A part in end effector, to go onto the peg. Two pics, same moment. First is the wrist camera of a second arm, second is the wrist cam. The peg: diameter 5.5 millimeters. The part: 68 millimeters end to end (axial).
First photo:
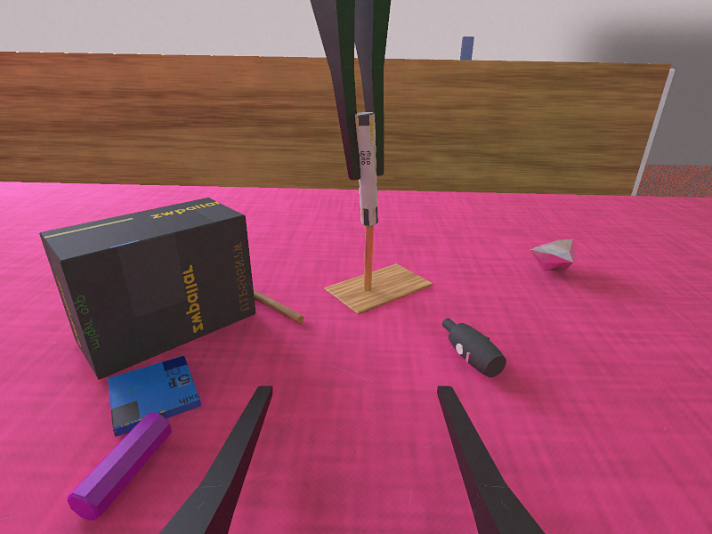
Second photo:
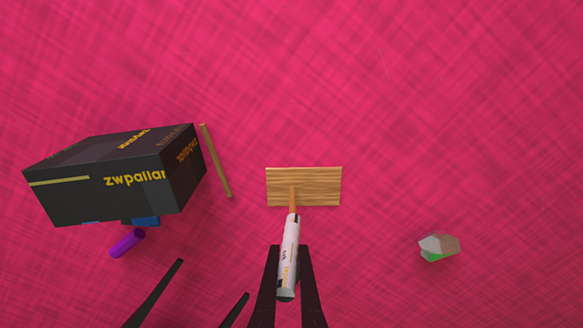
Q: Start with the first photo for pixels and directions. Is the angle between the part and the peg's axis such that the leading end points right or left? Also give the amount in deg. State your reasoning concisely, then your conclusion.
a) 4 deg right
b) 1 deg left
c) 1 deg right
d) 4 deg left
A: Leading end at [369, 222]
50 mm back along its center line: [366, 145]
If it were straight, that would be at [371, 144]
The difference has a component of 5.6 px left
At about 1.66 px/mm, that's 5.6 / 1.66 = 3.4 mm
Its back end leans asin(3.4 / 50) = 4° that way, so its leading end points right
Answer: a
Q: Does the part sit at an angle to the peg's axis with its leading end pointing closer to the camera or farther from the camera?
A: farther
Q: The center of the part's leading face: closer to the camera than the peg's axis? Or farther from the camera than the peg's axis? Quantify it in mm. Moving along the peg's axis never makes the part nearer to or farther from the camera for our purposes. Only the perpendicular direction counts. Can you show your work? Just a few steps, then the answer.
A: The first photo: leading end at [369, 222], peg at [369, 226]
The second photo: leading end at [293, 219], peg at [292, 218]
Let g be the gap along the axis, d the offset away from the first photo's camera, and s the offset to the right in the first photo
s ≈ 0.0 mm
In the first photo it looks 2.6 mm out along the axis: 0.93 g + 0.36 d = 2.6
In the second photo it looks 0.5 mm out along the axis: 0.59 g - 0.64 d + 0.5 s = 0.5
Solving: g = 2.3 mm, d = 1.3 mm
Answer: farther, 1.3 mm
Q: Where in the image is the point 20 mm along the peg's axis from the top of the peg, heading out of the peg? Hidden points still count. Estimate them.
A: [370, 197]
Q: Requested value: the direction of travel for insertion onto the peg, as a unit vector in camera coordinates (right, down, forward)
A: [-0.02, 0.90, 0.44]
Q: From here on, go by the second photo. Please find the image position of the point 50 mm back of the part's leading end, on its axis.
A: [287, 268]
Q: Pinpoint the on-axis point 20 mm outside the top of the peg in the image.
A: [292, 235]
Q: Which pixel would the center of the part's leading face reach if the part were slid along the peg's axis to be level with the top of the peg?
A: [293, 217]
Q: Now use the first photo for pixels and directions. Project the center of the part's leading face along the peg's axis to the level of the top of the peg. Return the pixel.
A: [369, 225]
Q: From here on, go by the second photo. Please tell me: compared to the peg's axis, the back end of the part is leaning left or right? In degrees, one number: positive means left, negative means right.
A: +5
